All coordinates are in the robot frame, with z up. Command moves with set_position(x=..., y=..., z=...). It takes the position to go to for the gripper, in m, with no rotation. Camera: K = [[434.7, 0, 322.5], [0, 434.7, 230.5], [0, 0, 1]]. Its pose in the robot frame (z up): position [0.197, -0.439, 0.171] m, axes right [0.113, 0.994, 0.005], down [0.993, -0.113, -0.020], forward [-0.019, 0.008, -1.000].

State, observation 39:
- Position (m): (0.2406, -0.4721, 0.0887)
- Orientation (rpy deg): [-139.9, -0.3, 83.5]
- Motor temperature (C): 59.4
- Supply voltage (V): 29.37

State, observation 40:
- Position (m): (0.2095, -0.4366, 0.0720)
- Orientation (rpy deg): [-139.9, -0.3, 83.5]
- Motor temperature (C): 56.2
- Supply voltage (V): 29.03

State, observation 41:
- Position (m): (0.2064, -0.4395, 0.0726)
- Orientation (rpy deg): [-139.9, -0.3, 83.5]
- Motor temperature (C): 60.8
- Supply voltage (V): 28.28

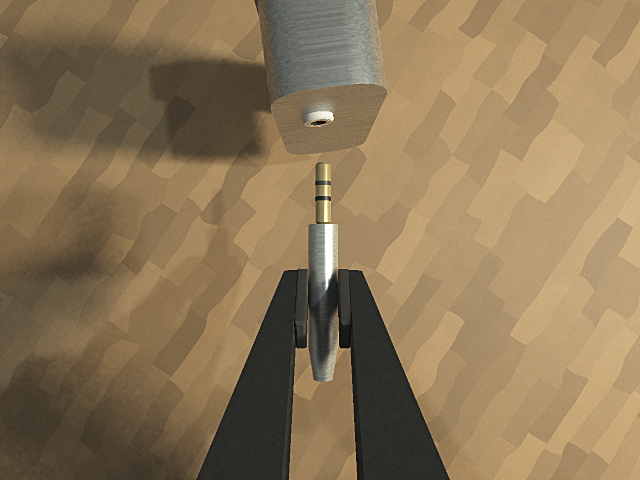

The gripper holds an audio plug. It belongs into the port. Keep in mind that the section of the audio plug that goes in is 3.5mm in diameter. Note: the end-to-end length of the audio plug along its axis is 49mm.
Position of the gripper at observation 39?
(0.2406, -0.4721, 0.0887)
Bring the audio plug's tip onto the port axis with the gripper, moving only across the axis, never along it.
set_position(x=0.2064, y=-0.4394, z=0.0706)
